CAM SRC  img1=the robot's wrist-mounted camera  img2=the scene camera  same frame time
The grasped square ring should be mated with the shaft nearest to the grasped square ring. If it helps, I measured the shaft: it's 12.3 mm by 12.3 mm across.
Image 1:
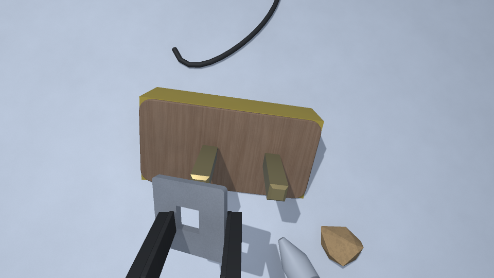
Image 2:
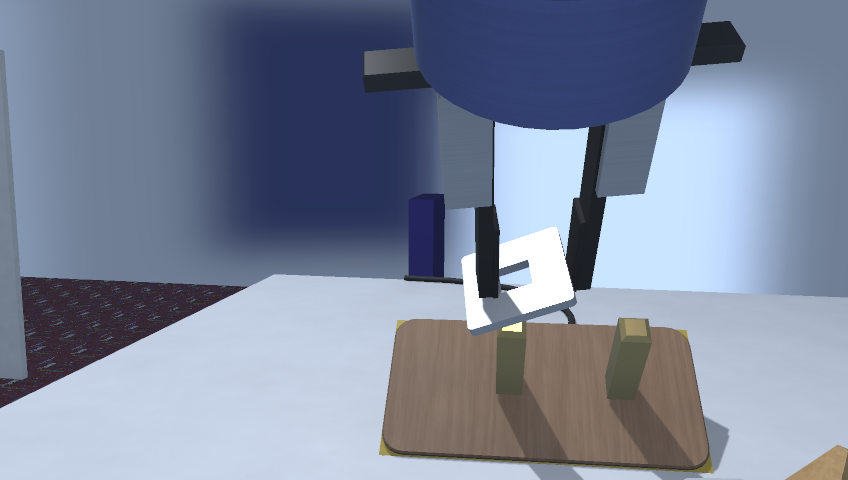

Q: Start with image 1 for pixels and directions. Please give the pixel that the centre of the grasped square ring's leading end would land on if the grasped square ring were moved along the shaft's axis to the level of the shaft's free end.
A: (200, 186)
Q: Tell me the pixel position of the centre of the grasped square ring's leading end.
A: (191, 215)
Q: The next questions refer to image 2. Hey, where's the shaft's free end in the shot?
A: (511, 323)
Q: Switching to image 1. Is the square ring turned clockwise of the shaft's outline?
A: No.
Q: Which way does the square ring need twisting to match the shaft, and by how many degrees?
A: Clockwise, 8°
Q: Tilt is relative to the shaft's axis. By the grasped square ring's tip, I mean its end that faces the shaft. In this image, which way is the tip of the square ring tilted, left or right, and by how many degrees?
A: Right, 21 degrees
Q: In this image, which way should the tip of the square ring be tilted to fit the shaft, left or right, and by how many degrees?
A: Left, 21 degrees
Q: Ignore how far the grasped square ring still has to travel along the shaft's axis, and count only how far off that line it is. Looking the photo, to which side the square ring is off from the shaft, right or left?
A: Right
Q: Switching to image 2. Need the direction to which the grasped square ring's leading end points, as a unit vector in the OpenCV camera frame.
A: [0.40, 0.70, 0.60]
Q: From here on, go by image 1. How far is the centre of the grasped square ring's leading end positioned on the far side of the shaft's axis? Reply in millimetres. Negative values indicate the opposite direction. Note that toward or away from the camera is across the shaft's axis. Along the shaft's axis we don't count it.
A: 0
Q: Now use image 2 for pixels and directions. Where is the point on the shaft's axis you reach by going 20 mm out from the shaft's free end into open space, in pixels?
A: (513, 293)
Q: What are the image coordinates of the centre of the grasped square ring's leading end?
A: (517, 283)
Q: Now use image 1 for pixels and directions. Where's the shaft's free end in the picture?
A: (198, 185)
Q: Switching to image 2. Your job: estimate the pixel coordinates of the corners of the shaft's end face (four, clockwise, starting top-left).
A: (502, 314), (521, 315), (521, 331), (501, 330)
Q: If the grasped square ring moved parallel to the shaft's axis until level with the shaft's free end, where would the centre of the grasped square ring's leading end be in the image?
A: (515, 324)
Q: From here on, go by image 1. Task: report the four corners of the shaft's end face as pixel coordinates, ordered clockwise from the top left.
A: (192, 179), (205, 180), (204, 191), (192, 190)
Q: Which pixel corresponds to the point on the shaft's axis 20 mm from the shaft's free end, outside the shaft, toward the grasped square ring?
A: (192, 205)
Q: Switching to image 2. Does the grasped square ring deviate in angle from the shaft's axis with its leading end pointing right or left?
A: right
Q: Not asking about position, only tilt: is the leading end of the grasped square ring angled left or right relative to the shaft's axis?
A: right
